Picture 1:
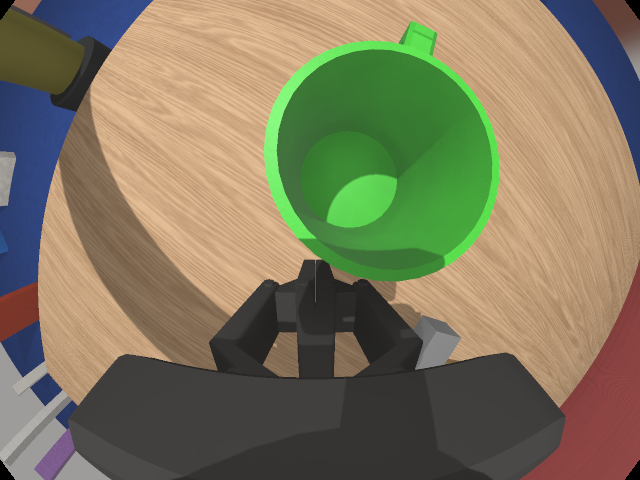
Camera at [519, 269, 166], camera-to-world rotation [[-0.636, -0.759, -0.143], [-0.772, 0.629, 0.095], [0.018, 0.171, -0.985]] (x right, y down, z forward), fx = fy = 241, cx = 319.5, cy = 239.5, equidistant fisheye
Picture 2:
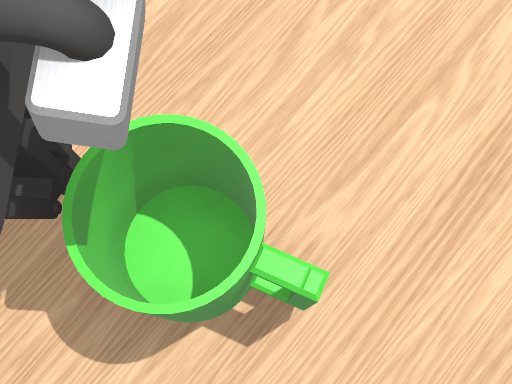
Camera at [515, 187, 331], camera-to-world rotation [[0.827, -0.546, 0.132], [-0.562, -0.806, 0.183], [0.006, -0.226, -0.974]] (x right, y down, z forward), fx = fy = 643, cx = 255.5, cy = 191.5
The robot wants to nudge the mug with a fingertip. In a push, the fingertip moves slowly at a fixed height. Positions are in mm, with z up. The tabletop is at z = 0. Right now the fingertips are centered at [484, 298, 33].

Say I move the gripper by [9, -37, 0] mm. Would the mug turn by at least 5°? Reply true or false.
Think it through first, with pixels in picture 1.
The push goes from [315, 276] to [356, 224].
In picture 1, it goes mostly up.
The center of mass is at [365, 160]. Projected to the push's height, it's at [361, 164].
The push's line passes right of the center of mass.
Pushing up, right of the center of mass, turns it counterclockwise.
Answer: true
